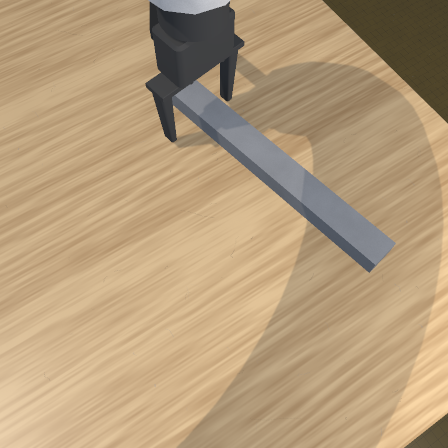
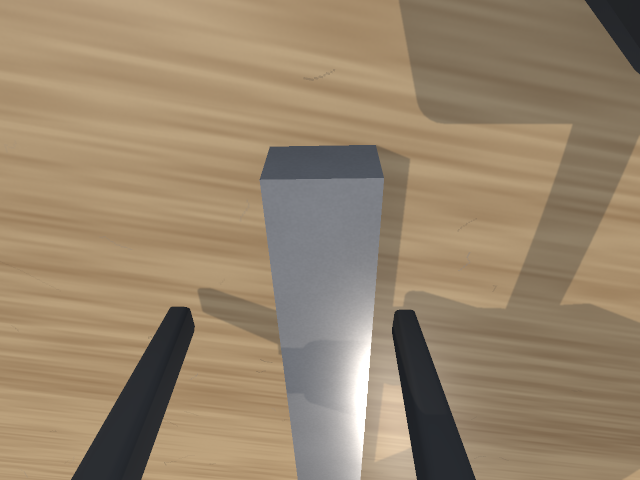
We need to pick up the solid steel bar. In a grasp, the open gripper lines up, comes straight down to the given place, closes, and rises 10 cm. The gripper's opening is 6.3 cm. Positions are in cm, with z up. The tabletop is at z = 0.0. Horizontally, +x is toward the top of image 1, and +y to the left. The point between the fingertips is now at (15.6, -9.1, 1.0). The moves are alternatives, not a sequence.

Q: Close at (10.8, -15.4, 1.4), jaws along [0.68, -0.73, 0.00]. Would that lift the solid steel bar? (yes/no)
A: yes

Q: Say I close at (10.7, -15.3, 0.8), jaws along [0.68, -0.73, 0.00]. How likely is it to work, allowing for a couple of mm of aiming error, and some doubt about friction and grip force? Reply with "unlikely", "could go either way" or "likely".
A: likely

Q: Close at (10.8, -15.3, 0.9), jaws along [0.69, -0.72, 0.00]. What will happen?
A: It's held firmly, and lifts cleanly.

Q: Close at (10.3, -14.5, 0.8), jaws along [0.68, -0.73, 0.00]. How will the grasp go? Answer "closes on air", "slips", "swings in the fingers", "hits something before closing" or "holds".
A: holds

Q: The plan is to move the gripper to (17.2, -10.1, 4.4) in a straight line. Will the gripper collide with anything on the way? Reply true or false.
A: false

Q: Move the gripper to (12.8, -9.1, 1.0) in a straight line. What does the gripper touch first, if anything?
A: The solid steel bar

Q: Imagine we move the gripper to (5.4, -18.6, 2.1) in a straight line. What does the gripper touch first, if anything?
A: Nothing

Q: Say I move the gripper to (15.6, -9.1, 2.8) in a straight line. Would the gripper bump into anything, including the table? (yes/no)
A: no
